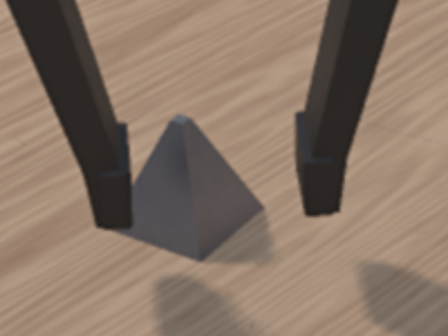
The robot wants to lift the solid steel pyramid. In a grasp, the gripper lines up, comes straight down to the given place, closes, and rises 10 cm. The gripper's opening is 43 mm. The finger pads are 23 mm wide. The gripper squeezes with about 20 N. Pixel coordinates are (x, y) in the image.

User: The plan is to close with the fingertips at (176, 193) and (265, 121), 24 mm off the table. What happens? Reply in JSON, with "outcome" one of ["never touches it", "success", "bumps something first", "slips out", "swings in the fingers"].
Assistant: {"outcome": "success"}
